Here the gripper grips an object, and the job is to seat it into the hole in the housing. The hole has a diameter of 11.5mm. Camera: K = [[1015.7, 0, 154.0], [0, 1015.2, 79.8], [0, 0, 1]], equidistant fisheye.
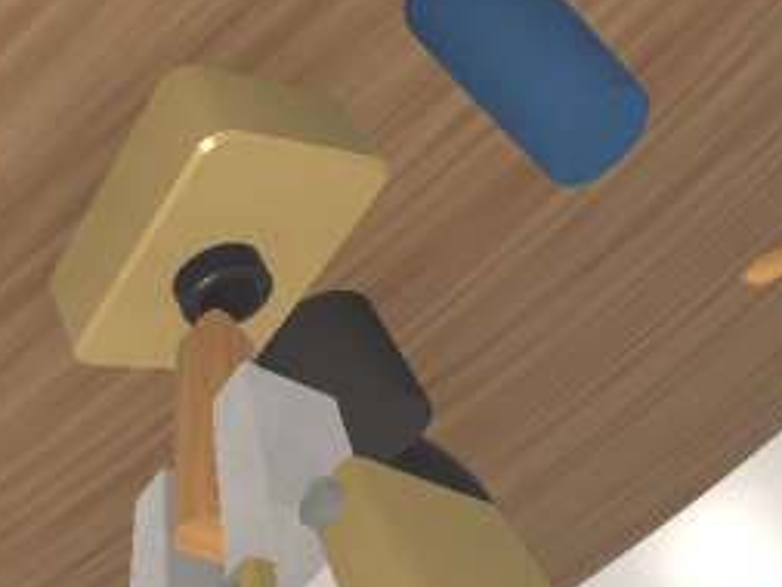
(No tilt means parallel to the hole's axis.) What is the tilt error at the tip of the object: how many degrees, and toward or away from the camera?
13° away from the camera
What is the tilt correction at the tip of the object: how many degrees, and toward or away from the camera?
13° toward the camera
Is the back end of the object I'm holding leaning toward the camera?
Yes.
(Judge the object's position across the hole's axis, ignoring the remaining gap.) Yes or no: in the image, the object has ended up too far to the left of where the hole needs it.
Yes
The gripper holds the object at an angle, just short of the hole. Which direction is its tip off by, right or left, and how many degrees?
Right, 17 degrees
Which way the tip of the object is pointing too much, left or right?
It points too much to the right.
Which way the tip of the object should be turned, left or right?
It should be turned to the left.
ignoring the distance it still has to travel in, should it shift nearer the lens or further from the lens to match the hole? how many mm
further from the lens, 24.7 mm
